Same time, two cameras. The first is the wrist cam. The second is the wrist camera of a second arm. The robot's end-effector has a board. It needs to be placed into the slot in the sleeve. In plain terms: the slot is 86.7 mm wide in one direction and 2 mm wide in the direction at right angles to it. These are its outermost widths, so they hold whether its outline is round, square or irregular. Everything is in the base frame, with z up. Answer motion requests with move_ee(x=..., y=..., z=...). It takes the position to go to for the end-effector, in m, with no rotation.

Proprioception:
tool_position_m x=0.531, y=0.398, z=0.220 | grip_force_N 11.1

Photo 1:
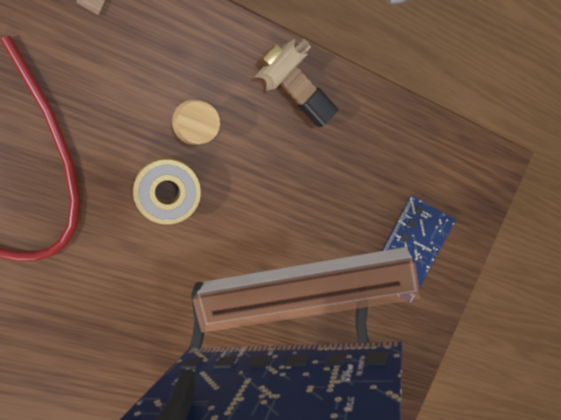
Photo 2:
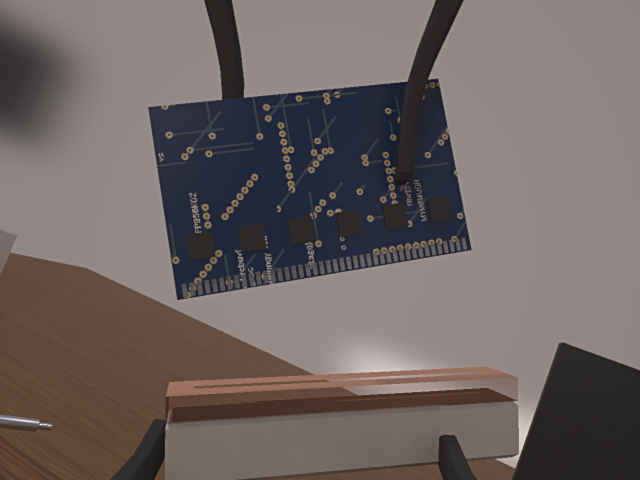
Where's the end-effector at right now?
x=0.531, y=0.398, z=0.220
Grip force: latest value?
11.1 N
